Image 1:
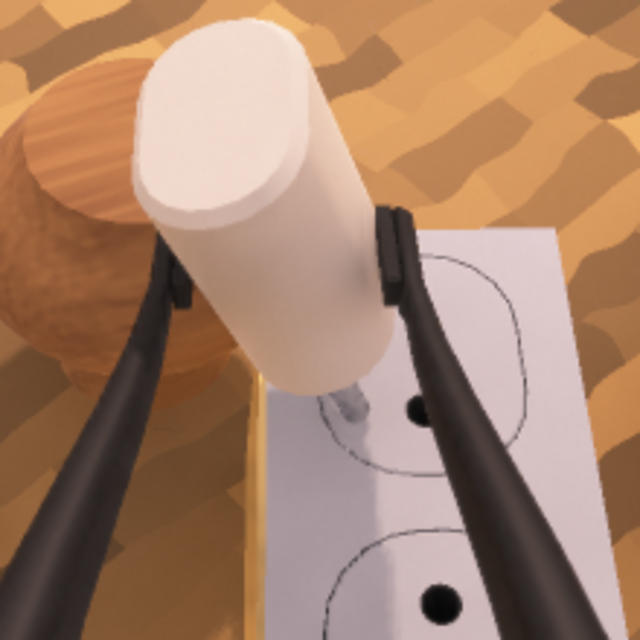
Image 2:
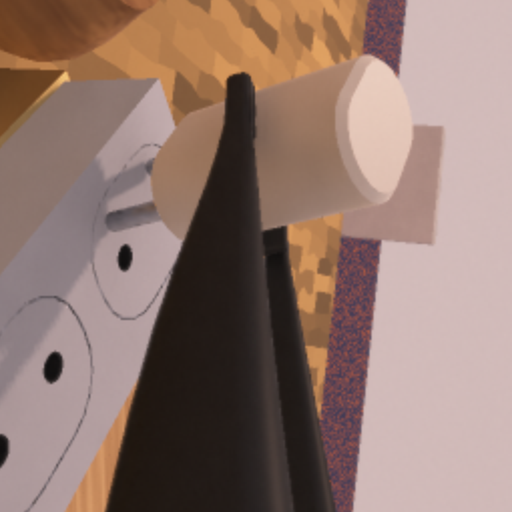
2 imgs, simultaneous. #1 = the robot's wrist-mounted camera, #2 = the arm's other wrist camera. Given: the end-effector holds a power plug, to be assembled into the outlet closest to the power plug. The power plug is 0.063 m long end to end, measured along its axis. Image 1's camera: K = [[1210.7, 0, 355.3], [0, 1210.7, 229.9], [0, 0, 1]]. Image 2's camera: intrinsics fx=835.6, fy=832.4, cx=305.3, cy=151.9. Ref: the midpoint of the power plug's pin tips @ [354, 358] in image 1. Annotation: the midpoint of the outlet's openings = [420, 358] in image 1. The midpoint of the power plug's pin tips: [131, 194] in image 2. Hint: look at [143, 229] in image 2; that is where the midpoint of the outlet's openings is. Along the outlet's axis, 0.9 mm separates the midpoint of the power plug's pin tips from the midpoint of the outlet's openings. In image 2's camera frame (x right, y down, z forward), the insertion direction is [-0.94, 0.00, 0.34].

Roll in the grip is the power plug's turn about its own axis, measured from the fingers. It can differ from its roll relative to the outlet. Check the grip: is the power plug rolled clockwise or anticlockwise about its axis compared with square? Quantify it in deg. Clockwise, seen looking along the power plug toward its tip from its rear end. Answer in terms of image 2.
0°
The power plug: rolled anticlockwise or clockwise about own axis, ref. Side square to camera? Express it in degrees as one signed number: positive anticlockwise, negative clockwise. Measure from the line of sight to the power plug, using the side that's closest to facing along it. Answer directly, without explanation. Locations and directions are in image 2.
28
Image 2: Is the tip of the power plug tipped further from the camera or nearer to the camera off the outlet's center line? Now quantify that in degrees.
13° further
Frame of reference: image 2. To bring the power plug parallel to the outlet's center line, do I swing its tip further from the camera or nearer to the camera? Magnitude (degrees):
13° nearer
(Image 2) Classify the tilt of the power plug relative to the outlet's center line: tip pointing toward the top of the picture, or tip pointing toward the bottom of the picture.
Down
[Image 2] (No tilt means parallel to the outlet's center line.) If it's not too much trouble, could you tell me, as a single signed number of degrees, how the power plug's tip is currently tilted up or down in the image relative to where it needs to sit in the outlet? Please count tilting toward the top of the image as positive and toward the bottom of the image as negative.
-12°
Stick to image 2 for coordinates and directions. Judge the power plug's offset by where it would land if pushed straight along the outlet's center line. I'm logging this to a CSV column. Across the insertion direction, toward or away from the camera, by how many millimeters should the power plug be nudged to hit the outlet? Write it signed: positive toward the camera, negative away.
-7.2
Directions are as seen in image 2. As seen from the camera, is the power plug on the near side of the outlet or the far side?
near
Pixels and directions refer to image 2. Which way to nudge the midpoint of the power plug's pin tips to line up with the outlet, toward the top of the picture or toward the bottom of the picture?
Down
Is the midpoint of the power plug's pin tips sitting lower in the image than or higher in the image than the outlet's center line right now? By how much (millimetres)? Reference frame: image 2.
7.8 mm higher
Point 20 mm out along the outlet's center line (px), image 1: [431, 287]
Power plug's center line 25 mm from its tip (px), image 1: [309, 277]
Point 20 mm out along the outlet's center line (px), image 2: [223, 232]
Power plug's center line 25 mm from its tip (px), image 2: [220, 170]
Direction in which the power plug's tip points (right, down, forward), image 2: [-0.83, 0.23, 0.51]
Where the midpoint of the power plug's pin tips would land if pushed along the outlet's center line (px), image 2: [128, 194]
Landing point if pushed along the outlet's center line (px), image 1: [354, 361]
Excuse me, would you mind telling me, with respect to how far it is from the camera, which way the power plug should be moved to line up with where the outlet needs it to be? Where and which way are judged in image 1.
Farther from the camera
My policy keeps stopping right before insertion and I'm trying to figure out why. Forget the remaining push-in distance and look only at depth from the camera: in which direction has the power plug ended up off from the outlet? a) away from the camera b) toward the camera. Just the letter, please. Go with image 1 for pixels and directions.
b
